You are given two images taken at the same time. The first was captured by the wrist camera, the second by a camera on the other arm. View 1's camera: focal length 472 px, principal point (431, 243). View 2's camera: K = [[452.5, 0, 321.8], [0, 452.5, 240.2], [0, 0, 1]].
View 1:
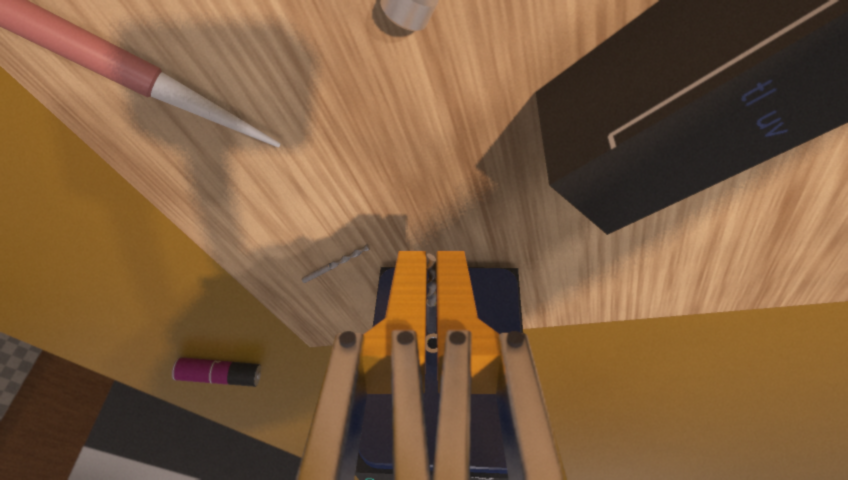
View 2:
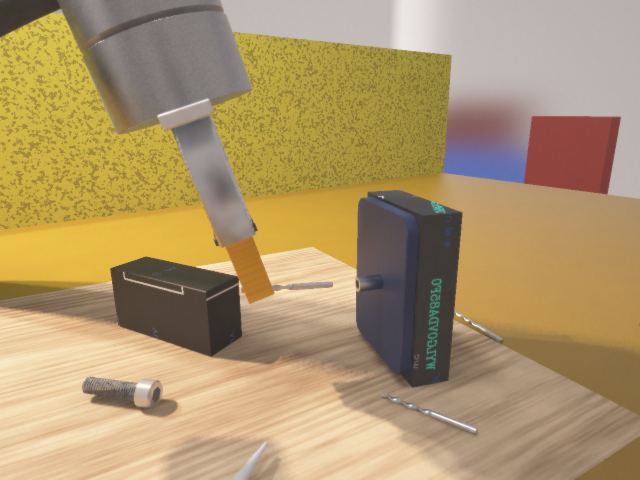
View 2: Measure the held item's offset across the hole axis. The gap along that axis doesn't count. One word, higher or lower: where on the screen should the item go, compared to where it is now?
lower
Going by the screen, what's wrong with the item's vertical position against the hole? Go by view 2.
It's high
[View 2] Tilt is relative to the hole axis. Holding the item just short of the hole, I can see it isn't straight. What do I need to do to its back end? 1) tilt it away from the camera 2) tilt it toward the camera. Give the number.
2
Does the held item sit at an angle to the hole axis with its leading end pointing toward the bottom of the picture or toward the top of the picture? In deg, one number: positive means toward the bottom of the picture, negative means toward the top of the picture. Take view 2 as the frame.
+3
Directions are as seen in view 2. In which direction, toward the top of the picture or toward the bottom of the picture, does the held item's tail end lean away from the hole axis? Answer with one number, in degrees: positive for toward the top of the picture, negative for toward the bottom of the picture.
+3
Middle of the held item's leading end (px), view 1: (431, 329)
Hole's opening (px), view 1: (433, 342)
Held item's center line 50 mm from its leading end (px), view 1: (431, 266)
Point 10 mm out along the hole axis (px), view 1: (432, 332)
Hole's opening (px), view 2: (357, 284)
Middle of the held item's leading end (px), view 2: (332, 284)
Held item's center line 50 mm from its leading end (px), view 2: (250, 289)
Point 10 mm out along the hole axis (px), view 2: (342, 286)
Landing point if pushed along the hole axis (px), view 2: (357, 281)
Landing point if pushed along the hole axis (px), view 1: (433, 347)
